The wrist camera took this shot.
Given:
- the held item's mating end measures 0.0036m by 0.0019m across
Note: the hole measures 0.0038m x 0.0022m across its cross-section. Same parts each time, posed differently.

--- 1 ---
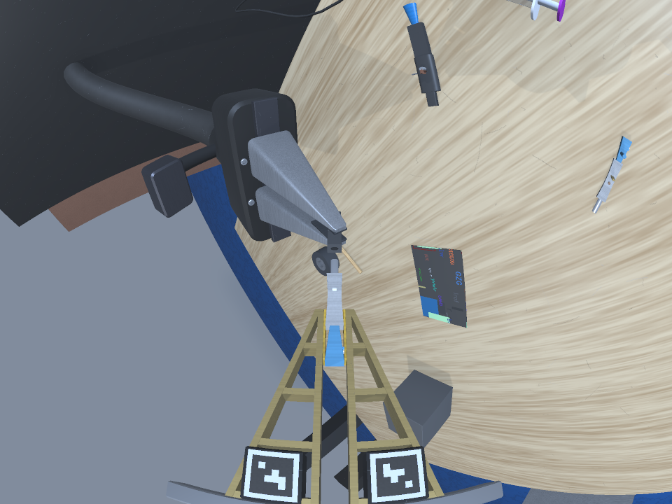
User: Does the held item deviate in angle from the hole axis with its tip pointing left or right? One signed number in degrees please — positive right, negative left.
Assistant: 0
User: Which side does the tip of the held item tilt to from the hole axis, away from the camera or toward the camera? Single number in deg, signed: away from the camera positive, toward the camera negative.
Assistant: 0
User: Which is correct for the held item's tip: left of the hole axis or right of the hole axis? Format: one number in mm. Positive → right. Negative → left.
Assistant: 0.0
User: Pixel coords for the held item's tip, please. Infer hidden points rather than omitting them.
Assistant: (334, 260)
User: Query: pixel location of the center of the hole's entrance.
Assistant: (334, 248)

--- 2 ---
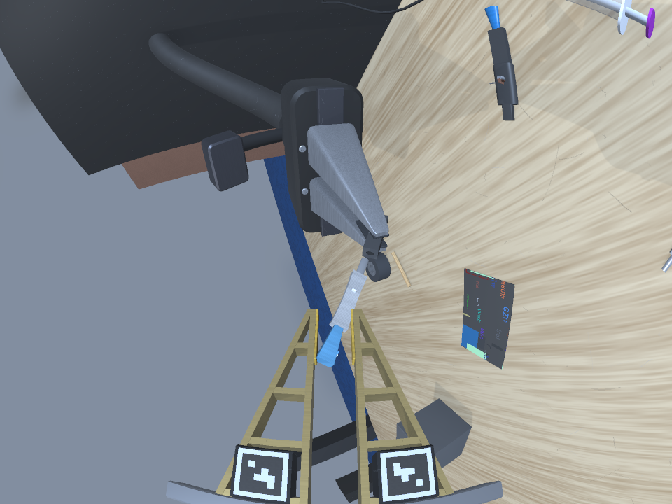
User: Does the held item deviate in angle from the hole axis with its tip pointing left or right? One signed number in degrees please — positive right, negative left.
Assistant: 1
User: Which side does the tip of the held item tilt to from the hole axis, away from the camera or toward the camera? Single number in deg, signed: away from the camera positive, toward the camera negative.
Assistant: -6
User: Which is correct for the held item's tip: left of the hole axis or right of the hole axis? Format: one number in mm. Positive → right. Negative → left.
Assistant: -1.2
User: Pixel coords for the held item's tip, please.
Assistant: (365, 259)
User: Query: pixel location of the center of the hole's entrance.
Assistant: (370, 253)
